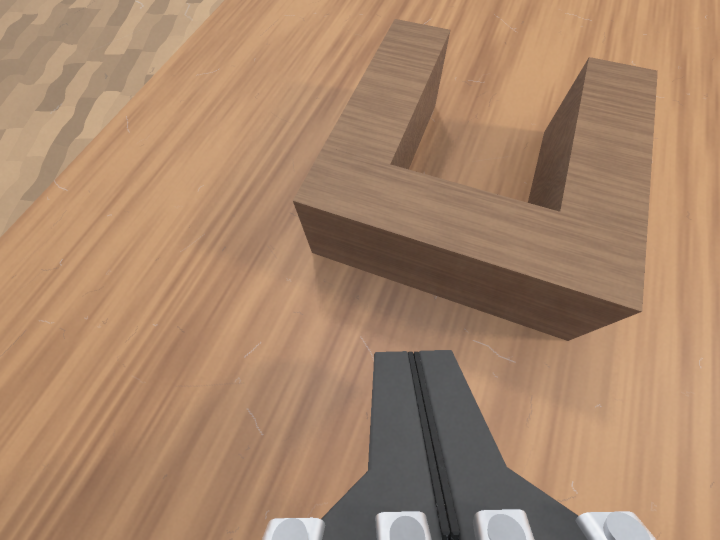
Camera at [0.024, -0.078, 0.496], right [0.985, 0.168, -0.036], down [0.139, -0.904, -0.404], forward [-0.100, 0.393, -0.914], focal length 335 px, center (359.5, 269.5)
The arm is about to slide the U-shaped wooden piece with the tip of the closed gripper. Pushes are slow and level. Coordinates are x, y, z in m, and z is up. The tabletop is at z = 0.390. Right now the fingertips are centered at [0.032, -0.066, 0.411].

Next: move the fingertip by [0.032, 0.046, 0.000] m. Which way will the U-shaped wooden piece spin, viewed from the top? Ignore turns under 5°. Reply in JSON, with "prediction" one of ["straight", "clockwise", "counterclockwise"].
{"prediction": "counterclockwise"}

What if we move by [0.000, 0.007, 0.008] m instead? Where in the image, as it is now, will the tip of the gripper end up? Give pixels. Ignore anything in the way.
[419, 336]

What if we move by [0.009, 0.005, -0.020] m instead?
[437, 367]

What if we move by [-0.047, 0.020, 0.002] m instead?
[249, 268]
